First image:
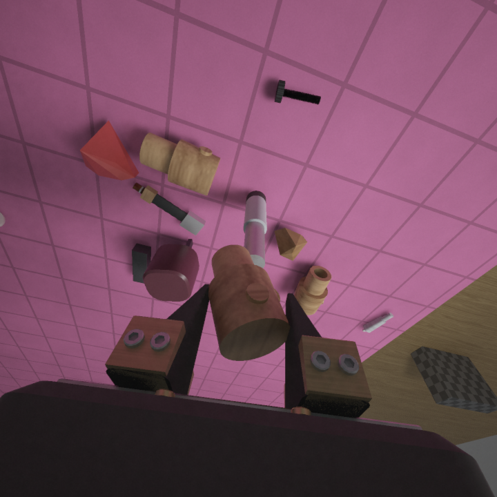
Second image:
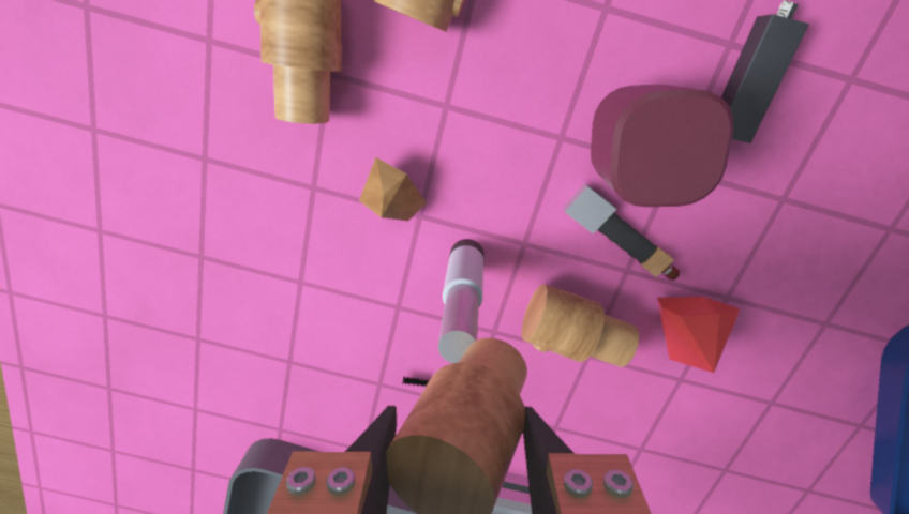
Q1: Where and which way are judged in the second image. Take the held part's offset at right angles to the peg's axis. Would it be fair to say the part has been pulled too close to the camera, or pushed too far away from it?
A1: pushed
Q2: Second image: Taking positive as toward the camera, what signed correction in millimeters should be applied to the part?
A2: +4 mm
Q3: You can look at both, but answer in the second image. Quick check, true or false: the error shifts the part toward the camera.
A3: False
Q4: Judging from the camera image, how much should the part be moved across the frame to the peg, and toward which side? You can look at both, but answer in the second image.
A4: 13 mm toward the left
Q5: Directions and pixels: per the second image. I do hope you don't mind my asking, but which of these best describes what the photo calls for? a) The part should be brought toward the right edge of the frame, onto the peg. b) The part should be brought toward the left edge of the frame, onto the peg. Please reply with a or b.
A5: b
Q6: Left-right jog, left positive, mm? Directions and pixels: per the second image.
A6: 13 mm
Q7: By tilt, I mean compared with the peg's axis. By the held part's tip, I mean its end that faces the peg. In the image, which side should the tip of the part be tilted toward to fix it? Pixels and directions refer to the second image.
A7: Left
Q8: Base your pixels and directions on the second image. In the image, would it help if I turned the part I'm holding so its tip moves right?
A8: No
